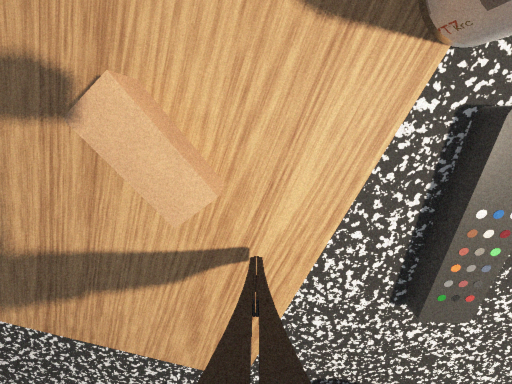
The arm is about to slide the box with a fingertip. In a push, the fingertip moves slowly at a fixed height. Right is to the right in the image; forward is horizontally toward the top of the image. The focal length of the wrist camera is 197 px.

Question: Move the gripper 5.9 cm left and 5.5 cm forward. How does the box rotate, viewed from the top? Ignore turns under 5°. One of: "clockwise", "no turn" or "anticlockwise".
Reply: clockwise

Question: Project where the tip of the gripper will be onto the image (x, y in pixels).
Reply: (176, 202)

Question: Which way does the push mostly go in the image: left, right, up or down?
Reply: left
